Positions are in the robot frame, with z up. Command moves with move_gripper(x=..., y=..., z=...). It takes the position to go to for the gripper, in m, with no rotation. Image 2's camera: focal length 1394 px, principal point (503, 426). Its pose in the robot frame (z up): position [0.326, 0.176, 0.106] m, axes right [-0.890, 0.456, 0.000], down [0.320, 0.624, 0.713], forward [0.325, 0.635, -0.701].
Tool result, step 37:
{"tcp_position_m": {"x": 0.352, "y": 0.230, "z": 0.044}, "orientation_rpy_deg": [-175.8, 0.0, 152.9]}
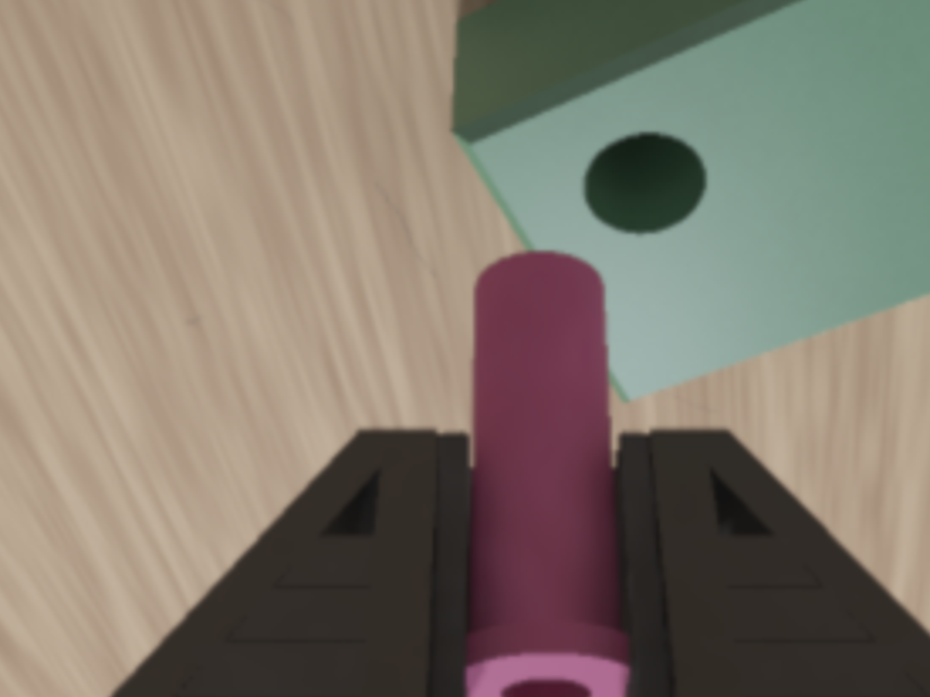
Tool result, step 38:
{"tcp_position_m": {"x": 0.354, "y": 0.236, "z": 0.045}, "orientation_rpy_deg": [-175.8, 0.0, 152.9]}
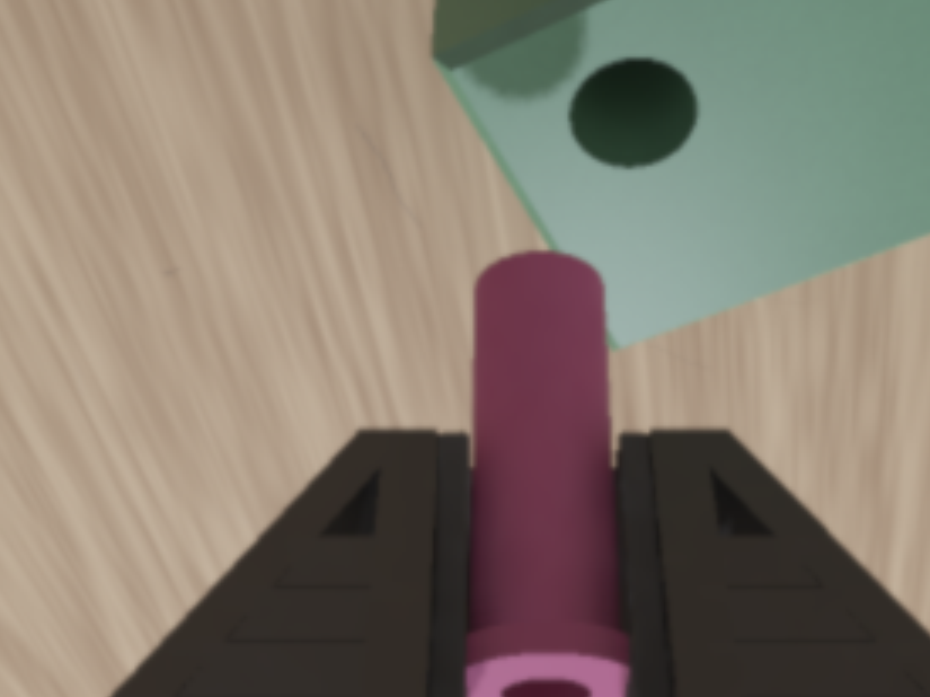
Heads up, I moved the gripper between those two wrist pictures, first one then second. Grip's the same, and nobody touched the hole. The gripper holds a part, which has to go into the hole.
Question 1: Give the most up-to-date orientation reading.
[-175.8, 0.0, 152.9]
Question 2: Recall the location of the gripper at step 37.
{"x": 0.352, "y": 0.230, "z": 0.044}
